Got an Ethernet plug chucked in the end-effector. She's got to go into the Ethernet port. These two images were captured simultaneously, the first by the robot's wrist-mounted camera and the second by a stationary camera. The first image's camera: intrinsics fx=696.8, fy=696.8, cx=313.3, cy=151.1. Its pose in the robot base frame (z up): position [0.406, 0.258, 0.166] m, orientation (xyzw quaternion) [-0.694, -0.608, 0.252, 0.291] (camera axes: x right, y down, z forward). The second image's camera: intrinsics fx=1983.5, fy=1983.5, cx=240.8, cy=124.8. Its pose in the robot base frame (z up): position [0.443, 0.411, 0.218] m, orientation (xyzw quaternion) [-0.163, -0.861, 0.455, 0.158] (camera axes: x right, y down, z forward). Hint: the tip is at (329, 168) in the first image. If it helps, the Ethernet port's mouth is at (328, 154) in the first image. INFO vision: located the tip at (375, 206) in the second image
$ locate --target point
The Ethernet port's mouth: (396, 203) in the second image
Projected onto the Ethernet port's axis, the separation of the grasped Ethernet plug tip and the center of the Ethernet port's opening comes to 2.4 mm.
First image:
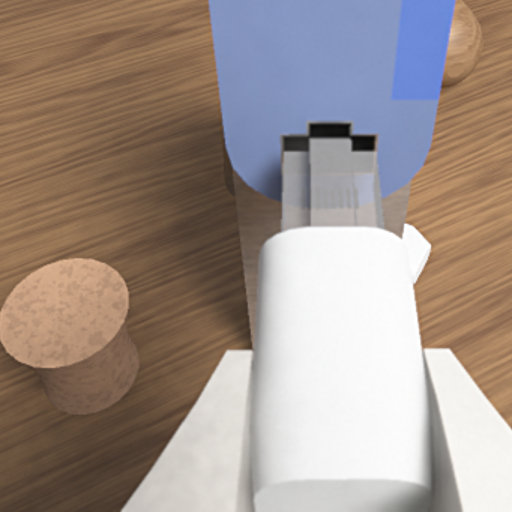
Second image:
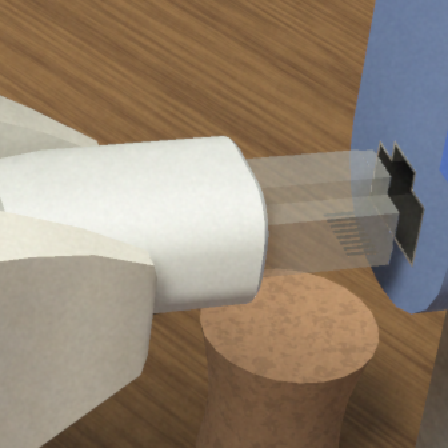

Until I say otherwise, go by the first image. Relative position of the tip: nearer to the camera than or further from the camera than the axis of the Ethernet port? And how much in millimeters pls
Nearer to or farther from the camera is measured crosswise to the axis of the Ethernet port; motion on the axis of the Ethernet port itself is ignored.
0.1 mm further
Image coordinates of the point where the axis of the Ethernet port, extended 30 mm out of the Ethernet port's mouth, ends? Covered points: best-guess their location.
(337, 365)
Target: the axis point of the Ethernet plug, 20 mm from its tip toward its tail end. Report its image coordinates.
(334, 301)
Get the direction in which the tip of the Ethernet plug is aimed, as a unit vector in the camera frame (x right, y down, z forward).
[-0.01, -0.70, 0.71]
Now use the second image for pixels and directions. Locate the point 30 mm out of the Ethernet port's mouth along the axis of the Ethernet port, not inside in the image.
(122, 228)
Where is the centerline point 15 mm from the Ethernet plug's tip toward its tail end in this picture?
(240, 218)
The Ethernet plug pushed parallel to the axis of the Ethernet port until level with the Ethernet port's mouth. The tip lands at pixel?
(396, 204)
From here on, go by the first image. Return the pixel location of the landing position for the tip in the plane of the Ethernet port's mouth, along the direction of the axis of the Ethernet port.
(329, 155)
